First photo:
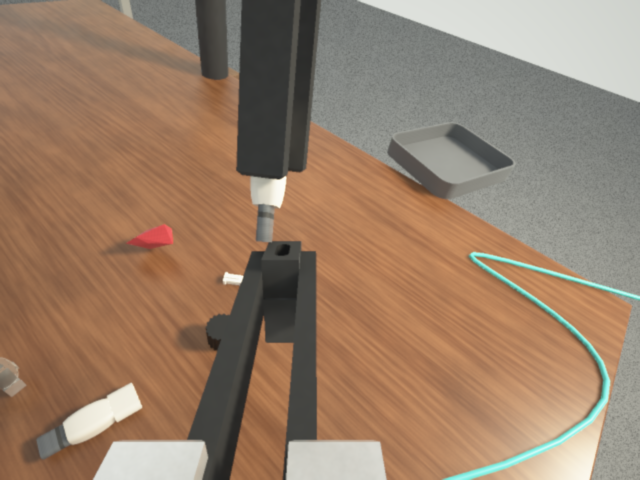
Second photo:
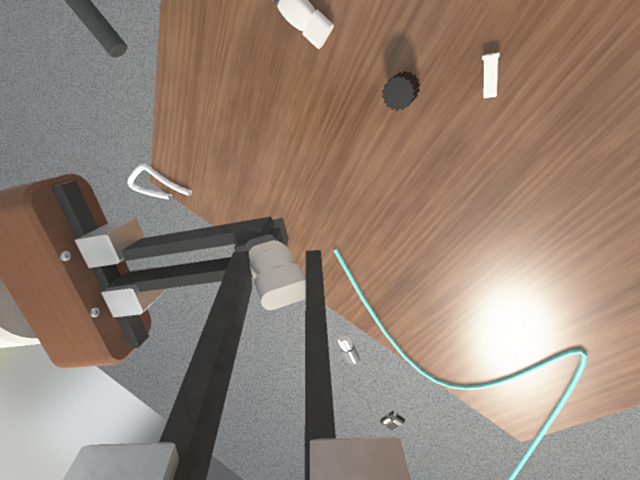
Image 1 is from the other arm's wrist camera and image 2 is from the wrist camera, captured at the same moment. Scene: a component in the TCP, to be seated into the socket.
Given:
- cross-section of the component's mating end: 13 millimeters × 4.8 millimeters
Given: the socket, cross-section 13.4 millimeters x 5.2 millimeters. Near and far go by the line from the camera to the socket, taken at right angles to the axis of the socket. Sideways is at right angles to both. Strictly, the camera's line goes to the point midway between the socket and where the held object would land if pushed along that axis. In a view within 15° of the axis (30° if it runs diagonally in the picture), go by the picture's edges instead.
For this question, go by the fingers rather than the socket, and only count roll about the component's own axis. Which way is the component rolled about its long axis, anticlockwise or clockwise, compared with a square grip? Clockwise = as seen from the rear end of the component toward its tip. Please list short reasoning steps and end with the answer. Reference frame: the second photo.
Across its tip, its midline runs from (247, 245) to (273, 237)
Square in the fingers, that would run from (247, 243) to (273, 240)
So it's rolled about 10° anticlockwise
Answer: anticlockwise
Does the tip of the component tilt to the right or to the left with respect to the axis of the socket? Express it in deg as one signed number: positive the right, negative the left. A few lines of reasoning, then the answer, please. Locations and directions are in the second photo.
Tip at (260, 241)
50 mm back along its center line: (287, 294)
If it were straight, that would be at (237, 298)
The difference has a component of 45.0 px to the right
At about 3.05 px/mm, that's 45.0 / 3.05 = 14.8 mm
Its rear end leans asin(14.8 / 50) = 17° that way, so its tip points to the left
Answer: -17
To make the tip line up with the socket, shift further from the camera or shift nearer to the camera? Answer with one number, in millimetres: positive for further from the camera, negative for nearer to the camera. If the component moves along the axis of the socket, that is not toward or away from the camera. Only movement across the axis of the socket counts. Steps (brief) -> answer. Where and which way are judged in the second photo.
The second photo: tip at (260, 241), socket at (258, 255)
The first photo: tip at (264, 241), socket at (282, 249)
Let g be the gap along the axis, d the offset away from the second photo's camera, and s the offset to the right in the second photo
s ≈ -1.7 mm
In the second photo it looks -6.1 mm out along the axis: 0.43 g + 0.9 d + 0.01 s = -6.1
In the first photo it looks 3.2 mm out along the axis: 0.94 g - 0.21 d + 0.25 s = 3.2
Solving: g = 2.1 mm, d = -7.8 mm
Answer: +7.8
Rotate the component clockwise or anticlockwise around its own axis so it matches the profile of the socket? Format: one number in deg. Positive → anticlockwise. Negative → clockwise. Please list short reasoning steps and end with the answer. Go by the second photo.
Across its tip, its midline runs from (247, 245) to (273, 237)
Matched to the socket, that would run from (247, 245) to (272, 237)
So it's rolled about 2° clockwise
Answer: +2
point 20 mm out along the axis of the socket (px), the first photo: (281, 196)
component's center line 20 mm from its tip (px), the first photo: (267, 188)
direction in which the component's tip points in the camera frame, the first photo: [-0.07, 1.00, -0.02]
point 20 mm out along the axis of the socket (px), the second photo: (251, 274)
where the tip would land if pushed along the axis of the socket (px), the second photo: (261, 240)
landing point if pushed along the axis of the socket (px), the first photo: (264, 247)
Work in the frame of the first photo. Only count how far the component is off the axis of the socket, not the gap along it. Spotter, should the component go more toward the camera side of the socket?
Yes
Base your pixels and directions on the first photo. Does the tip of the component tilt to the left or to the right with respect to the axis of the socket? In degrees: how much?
left, 6°
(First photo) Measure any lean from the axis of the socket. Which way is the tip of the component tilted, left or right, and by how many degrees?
Left, 6 degrees
